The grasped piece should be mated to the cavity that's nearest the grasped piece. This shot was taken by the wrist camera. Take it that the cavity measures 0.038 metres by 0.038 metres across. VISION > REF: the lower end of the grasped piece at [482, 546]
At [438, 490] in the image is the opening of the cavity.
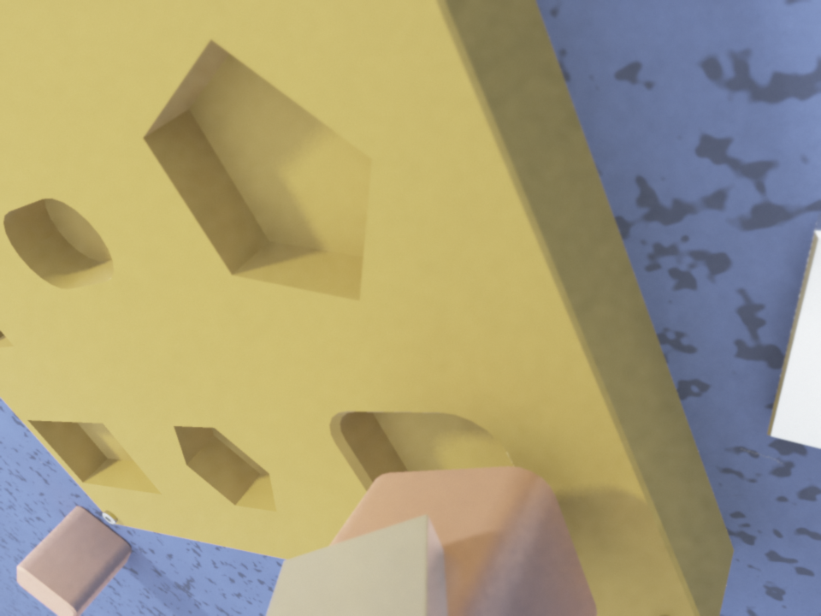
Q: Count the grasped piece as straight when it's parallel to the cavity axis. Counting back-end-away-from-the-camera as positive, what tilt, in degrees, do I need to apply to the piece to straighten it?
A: 13 degrees
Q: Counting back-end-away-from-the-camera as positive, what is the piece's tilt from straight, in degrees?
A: -13 degrees
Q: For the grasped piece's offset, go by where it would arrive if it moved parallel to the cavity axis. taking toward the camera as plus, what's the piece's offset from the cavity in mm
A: +11.1 mm
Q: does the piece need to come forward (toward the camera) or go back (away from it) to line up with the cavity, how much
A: back, 11.1 mm
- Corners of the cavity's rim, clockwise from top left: [322, 416], [482, 419], [560, 567], [404, 542]
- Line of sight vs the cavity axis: 60 degrees
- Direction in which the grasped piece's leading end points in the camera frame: [0.41, -0.44, 0.80]
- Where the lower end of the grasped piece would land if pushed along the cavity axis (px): [508, 494]
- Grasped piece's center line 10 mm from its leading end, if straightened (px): [457, 597]
